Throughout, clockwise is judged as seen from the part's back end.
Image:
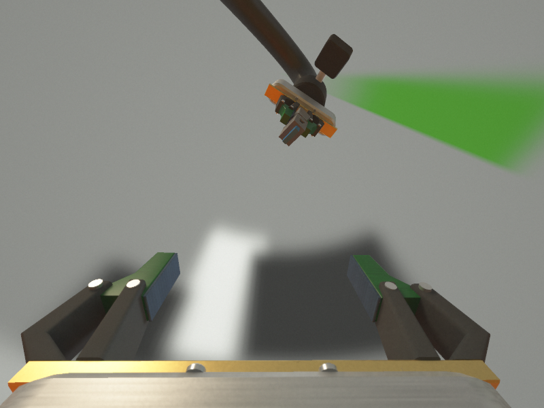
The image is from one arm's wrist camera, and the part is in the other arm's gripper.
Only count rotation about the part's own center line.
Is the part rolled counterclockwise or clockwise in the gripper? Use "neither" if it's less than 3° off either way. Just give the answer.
counterclockwise
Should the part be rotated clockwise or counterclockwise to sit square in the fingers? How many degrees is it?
12° clockwise
